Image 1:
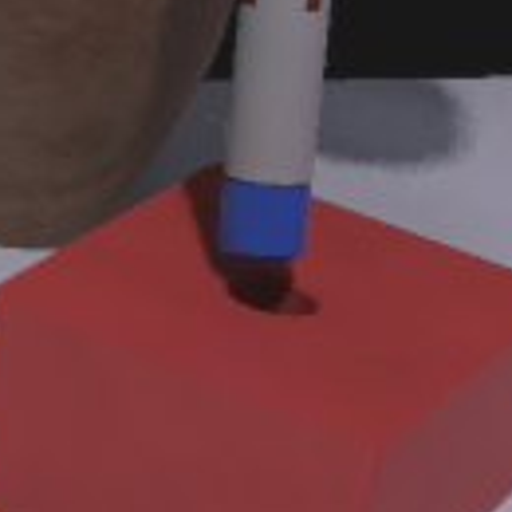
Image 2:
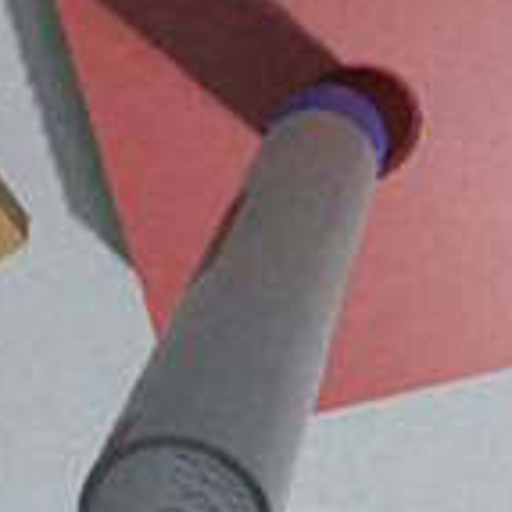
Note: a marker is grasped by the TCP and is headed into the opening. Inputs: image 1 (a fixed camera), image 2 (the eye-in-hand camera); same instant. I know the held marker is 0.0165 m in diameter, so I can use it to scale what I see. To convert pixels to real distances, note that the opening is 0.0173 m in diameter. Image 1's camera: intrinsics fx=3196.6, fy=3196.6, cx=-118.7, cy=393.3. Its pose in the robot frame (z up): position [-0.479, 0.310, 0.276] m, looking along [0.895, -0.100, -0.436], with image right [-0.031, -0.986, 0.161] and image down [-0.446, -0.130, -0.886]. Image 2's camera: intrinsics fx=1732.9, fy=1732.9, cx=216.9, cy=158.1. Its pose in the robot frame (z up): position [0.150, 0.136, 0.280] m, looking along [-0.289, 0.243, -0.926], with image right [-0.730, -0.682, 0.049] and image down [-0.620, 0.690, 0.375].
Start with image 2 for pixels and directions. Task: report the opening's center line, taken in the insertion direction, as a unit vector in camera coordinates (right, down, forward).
[-0.05, -0.37, 0.93]

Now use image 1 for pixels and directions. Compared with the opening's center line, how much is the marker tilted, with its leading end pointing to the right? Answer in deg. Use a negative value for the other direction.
8

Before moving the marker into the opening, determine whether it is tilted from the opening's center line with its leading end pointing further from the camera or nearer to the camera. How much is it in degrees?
nearer, 11°

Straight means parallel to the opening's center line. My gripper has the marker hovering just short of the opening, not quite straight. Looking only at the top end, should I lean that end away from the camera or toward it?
Toward the camera.

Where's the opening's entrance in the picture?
[272, 293]

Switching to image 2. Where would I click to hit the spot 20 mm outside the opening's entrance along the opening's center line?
[373, 176]

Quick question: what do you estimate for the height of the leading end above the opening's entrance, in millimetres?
6.2 mm

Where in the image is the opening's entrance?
[355, 123]

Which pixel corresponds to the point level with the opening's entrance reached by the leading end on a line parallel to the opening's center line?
[323, 123]

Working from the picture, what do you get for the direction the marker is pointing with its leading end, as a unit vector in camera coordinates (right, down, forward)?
[0.17, -0.29, 0.94]

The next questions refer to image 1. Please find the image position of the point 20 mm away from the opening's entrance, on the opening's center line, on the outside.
[295, 196]

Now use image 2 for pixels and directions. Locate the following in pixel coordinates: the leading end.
[327, 138]

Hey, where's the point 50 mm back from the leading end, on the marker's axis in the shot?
[281, 257]

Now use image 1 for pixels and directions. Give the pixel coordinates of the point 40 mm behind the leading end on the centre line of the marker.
[281, 41]

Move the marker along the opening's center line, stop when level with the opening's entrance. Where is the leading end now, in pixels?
[253, 282]

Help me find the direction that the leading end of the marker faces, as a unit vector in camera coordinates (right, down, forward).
[-0.07, 0.97, 0.24]

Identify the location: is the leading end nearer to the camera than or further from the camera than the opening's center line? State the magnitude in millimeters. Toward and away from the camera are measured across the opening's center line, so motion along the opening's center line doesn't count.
further, 2.8 mm

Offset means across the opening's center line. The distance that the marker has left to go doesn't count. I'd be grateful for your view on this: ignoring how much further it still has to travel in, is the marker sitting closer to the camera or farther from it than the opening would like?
farther

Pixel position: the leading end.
[260, 252]

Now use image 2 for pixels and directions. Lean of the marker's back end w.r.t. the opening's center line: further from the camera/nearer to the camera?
nearer

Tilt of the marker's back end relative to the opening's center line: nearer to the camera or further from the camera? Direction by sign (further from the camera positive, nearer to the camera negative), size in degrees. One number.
-9
